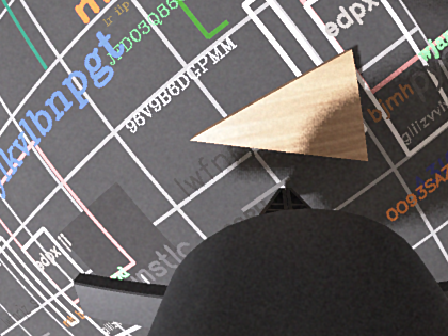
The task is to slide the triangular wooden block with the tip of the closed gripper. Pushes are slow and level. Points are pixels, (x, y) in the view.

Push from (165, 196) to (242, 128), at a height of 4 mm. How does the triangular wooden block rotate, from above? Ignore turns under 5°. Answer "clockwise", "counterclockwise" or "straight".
clockwise
